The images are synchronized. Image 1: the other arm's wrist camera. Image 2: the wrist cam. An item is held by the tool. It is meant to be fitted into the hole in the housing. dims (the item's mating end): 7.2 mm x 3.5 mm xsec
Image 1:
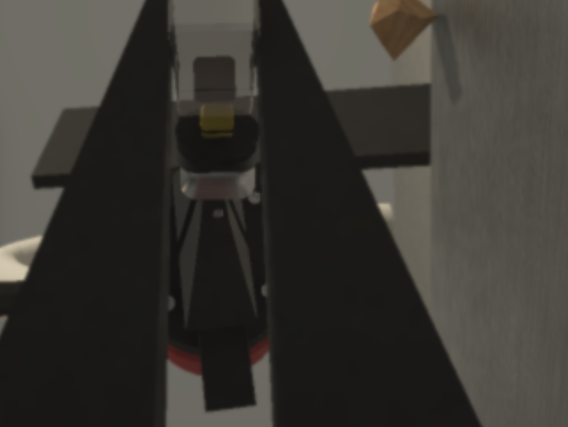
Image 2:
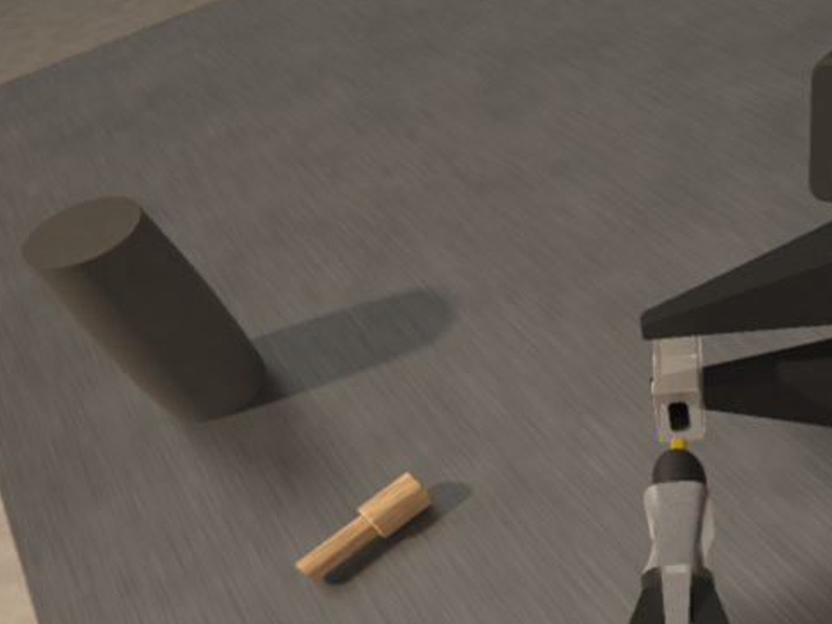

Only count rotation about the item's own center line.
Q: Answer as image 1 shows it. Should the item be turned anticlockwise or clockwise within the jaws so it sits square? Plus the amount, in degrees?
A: anticlockwise, 6°

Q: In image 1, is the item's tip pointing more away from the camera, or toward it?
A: toward
